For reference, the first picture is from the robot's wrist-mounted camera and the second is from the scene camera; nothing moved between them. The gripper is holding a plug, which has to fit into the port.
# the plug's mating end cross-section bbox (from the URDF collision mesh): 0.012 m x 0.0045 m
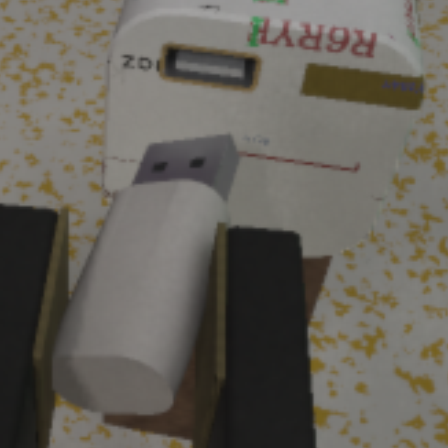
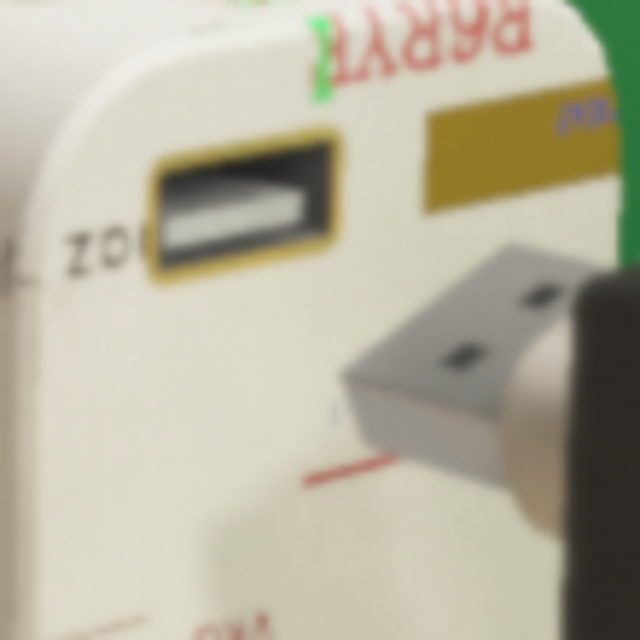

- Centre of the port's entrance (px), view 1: (209, 67)
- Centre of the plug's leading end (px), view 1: (193, 150)
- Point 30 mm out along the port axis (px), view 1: (182, 218)
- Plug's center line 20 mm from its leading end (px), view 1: (155, 255)
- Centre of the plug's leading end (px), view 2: (435, 343)
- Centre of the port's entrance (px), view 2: (246, 204)
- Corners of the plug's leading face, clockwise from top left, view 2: (333, 371), (508, 237), (534, 315), (361, 450)
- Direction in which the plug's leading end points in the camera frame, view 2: [-0.62, -0.21, 0.75]
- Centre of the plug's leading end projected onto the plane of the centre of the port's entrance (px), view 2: (241, 297)
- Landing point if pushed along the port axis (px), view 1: (204, 93)

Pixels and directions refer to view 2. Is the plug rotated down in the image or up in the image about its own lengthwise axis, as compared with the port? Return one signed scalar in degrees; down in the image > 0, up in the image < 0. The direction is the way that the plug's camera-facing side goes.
25

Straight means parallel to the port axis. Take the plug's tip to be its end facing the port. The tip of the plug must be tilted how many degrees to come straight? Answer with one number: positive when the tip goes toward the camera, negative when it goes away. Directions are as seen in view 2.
+6°

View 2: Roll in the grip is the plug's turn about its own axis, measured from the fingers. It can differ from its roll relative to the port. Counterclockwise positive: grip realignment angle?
-25°

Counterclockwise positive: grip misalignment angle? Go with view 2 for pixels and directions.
+25°

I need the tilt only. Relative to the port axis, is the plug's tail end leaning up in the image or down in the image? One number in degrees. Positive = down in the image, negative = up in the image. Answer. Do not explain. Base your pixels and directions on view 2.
2

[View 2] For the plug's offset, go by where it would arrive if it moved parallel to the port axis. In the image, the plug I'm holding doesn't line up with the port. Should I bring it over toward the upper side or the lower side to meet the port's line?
upper

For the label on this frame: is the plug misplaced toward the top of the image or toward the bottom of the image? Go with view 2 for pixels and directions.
Bottom

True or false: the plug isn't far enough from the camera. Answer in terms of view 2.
False

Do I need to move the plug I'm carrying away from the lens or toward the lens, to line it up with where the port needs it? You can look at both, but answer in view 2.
I need to move it toward the lens.
